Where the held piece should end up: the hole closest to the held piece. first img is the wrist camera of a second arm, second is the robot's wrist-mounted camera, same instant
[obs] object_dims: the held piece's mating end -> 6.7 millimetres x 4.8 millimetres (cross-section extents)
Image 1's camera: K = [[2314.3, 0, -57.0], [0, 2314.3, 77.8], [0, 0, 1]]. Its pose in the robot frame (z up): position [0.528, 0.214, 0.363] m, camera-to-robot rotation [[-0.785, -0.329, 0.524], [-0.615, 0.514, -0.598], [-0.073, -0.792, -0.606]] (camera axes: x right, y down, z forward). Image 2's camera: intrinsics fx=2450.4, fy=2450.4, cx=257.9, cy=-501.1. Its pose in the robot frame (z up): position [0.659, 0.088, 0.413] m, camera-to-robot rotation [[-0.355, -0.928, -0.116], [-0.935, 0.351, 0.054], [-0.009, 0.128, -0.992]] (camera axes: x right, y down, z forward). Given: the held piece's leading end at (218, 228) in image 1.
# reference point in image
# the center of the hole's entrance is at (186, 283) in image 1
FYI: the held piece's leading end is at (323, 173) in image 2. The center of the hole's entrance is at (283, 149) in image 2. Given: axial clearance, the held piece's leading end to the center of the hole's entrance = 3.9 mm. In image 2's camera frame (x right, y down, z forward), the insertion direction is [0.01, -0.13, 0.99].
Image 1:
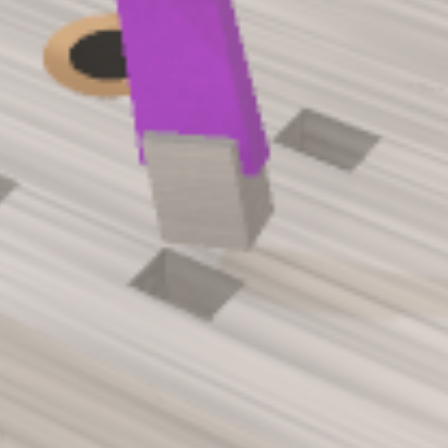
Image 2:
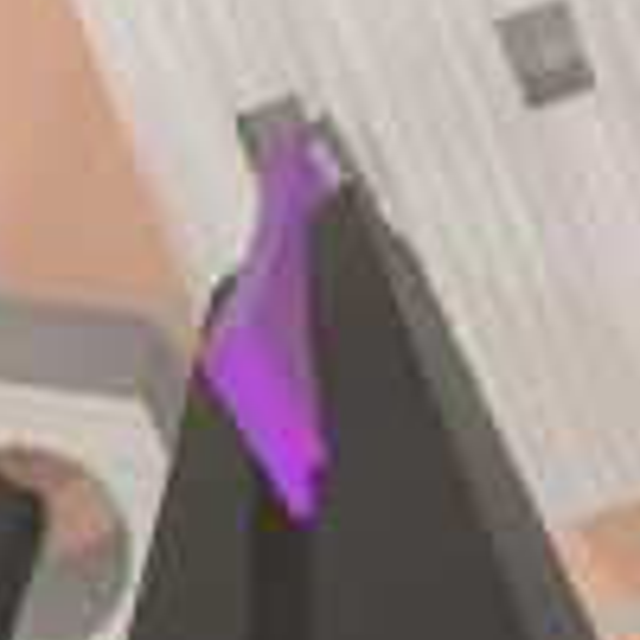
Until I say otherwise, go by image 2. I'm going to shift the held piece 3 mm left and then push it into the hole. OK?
No. Tilt the held piece's rear end 3° right and 10° away from the camera, pivoting on its leading end. Twist it 11° clockwise, as seen from its rear end. Then make that move, and push it straight in.
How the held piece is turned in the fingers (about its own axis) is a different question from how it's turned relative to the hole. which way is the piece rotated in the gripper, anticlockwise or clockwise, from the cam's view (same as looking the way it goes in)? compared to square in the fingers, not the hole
clockwise
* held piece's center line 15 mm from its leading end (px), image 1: (183, 49)
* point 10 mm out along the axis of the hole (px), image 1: (185, 176)
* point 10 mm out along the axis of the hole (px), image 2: (283, 208)
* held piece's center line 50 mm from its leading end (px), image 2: (274, 405)
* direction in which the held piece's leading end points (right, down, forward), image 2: [0.07, 0.05, 1.00]
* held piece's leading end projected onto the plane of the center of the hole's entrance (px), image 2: (322, 150)
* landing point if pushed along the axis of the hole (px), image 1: (218, 269)
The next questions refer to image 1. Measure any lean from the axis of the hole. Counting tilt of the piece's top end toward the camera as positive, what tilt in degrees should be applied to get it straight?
6°
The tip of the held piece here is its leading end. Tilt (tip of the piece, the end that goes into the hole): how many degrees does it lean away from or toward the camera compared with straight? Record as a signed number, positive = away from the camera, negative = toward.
-6°
